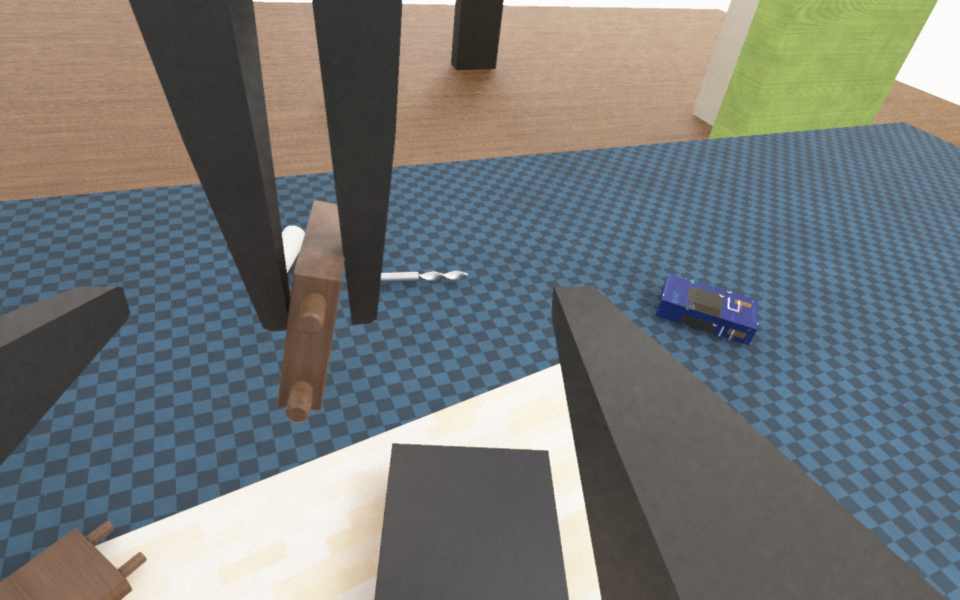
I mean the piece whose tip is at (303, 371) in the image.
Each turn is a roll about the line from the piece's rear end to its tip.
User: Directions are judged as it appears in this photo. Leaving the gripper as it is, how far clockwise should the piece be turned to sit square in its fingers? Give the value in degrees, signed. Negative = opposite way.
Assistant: -14

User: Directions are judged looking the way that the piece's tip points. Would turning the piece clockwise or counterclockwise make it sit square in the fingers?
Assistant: Clockwise

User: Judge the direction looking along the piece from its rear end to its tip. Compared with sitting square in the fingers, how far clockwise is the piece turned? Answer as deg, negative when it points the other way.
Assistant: -14

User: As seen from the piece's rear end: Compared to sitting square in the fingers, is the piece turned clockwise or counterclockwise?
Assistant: Counterclockwise
